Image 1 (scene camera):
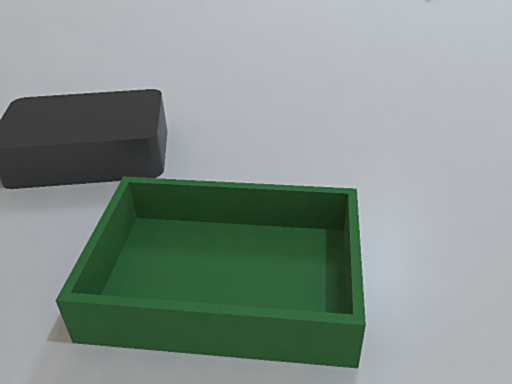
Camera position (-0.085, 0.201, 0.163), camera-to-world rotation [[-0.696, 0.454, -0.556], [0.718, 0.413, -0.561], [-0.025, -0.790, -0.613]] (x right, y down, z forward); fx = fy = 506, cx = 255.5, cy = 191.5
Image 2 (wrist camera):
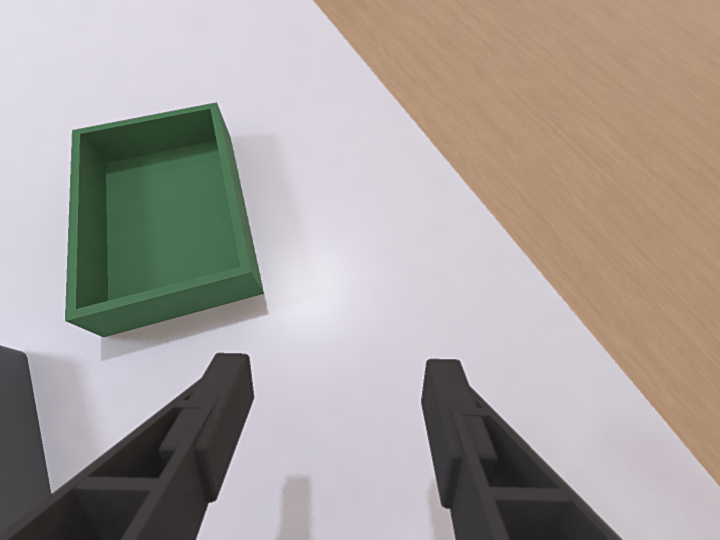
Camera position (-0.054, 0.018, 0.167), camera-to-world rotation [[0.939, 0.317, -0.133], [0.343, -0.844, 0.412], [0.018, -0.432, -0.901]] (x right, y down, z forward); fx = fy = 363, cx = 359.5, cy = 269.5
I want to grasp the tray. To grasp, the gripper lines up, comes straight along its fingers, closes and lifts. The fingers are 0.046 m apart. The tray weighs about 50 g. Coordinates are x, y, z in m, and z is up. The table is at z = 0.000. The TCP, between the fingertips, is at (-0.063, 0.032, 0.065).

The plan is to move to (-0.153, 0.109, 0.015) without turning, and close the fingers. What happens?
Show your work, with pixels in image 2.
Open fingertips: (188, 185) and (278, 188)
Their height above the table: 0.015 m
Way in: clear.
The fingers overlap it by 0.023 m from their tips.
Width at the pads: 0.012 m
Once gripped, the pads press on it head-on.
Weight: about 50 g
Center of mass: (168, 213)
The pads can hold that.
Answer: It's held firmly, and lifts cleanly.

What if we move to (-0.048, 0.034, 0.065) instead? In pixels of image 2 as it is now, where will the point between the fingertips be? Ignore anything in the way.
(392, 389)

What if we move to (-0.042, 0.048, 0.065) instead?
(428, 349)

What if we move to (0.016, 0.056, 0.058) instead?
(627, 399)

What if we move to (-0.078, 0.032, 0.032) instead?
(303, 379)
